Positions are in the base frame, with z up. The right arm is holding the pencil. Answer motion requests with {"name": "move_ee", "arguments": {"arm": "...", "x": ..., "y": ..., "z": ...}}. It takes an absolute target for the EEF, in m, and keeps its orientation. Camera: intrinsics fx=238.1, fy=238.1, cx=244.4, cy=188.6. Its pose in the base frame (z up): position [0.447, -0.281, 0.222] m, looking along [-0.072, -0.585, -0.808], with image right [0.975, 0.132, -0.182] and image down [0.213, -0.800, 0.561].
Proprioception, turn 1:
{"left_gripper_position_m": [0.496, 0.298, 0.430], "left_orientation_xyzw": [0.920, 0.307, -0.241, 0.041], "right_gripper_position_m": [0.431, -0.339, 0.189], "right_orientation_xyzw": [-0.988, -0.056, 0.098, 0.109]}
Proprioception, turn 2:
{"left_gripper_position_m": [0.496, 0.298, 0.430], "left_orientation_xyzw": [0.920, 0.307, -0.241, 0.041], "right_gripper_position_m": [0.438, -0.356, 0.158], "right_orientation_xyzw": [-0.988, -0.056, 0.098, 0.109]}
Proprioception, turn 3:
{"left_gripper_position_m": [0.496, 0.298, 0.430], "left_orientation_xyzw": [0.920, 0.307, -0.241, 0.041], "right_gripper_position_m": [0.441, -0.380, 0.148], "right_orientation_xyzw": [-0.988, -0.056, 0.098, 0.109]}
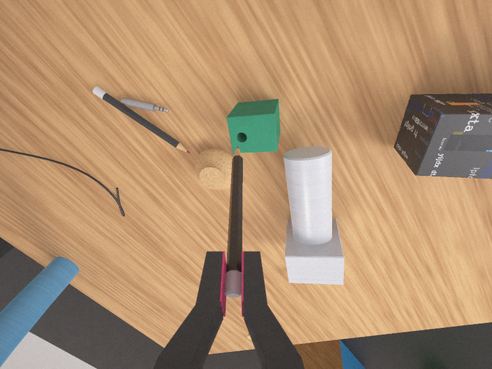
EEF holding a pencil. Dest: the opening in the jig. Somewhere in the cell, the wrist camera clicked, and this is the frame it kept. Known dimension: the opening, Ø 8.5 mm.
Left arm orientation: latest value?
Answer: [0.920, 0.307, -0.241, 0.041]
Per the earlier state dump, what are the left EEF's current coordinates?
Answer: [0.496, 0.298, 0.430]
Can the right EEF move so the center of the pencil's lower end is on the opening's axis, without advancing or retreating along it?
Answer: {"name": "move_ee", "arguments": {"arm": "right", "x": 0.441, "y": -0.379, "z": 0.148}}
